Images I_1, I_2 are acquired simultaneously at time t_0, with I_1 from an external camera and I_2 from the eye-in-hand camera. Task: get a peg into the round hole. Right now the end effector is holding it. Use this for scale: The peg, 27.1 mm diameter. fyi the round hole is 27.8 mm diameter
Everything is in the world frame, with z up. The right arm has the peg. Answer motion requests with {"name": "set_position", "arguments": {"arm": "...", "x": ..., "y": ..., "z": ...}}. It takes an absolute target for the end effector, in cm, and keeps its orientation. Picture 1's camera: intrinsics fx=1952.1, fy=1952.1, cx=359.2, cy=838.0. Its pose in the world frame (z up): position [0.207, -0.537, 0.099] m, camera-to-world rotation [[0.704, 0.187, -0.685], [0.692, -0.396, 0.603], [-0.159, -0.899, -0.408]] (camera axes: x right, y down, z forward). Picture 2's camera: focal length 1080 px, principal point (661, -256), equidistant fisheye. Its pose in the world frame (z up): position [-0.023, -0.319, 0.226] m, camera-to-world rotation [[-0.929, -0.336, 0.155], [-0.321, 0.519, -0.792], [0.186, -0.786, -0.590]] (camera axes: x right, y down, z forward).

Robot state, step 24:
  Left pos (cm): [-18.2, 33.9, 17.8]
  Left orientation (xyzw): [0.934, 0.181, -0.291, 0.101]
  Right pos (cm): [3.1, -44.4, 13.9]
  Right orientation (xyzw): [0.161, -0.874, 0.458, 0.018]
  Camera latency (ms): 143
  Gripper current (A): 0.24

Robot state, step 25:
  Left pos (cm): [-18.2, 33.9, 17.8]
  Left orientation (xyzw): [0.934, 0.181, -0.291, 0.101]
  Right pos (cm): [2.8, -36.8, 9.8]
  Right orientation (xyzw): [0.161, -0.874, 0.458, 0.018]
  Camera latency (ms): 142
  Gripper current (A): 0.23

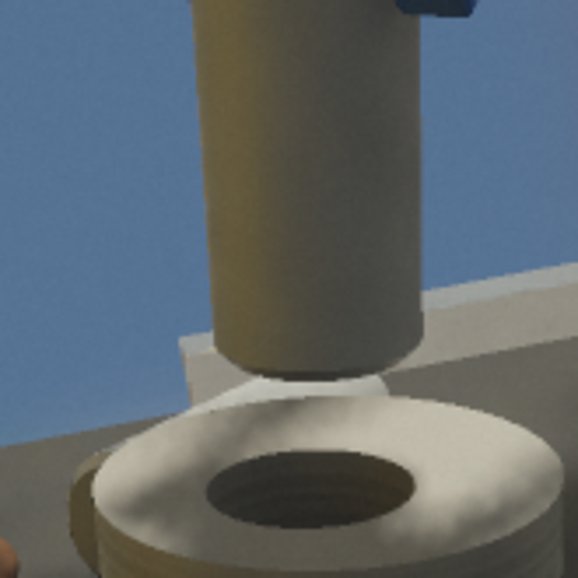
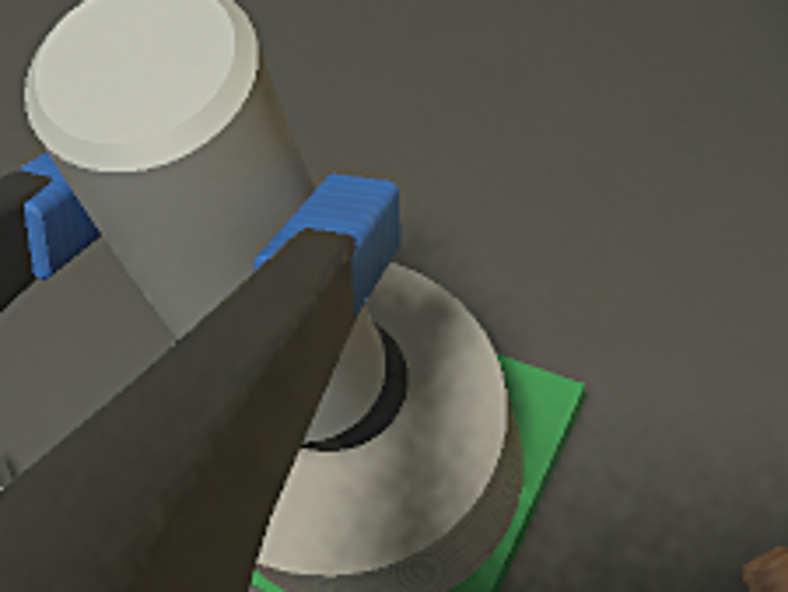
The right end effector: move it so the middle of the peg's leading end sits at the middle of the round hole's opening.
{"name": "set_position", "arguments": {"arm": "right", "x": 2.7, "y": -37.3, "z": 8.2}}
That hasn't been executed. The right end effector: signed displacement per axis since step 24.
[-0.3, 7.6, -4.1]
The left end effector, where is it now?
[-18.2, 33.9, 17.8]
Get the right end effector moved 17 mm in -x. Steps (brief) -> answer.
Now at [2.8, -36.8, 9.8]
Move by [-1.7, 0.0, 0.0]
x: 2.8 - 1.7 = 1.1
y: -36.8 + 0.0 = -36.8
z: 9.8 + 0.0 = 9.8
Answer: {"name": "set_position", "arguments": {"arm": "right", "x": 1.1, "y": -36.8, "z": 9.8}}
